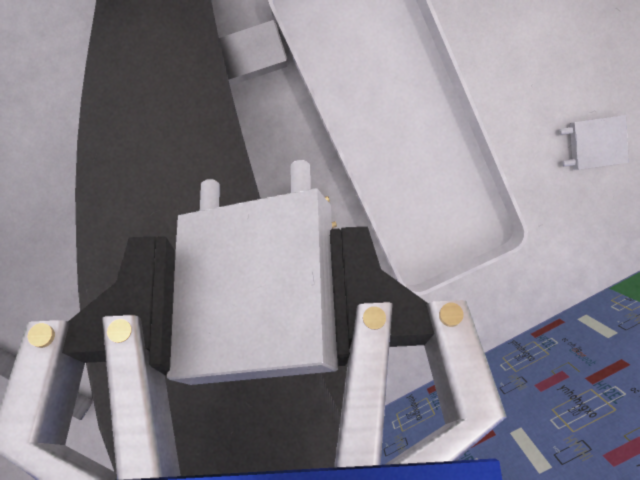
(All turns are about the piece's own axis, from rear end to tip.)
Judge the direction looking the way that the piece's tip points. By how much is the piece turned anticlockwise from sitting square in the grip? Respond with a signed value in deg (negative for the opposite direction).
20
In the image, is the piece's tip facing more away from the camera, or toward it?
Away
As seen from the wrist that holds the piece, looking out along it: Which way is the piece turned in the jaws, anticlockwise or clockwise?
Anticlockwise
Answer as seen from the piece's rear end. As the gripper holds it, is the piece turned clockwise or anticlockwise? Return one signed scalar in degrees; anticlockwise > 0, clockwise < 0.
20
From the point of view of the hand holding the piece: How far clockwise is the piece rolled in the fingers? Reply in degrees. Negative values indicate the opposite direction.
-20
